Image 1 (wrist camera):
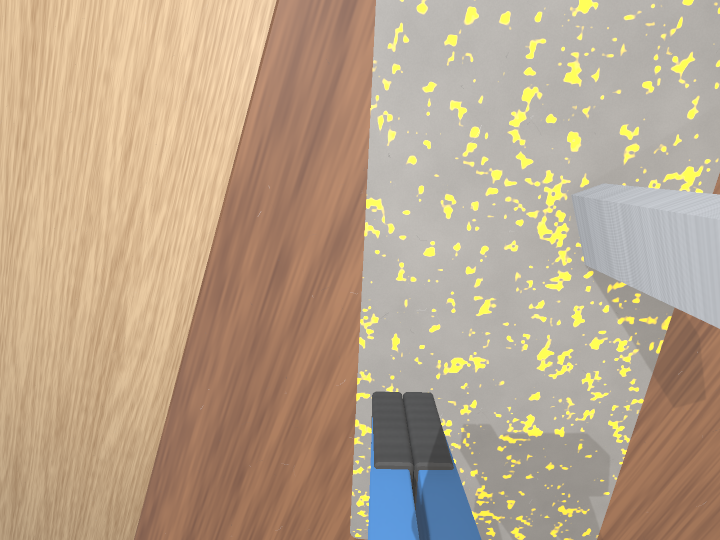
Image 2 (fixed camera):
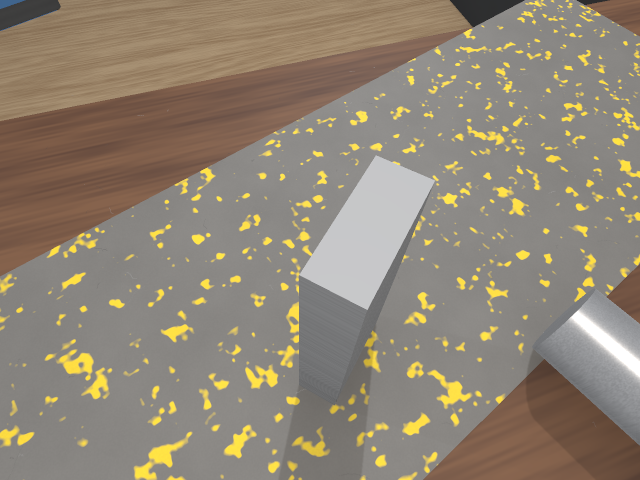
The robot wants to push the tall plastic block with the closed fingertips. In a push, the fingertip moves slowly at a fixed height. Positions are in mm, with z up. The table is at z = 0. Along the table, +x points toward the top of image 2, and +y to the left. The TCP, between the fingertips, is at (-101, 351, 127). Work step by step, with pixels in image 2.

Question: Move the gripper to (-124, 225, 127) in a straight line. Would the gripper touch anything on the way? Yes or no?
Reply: Path of the gripper's tip: (18, 7) to (413, 67)
Height above the table: 127 mm to 127 mm
Nothing is in the way.
Answer: No
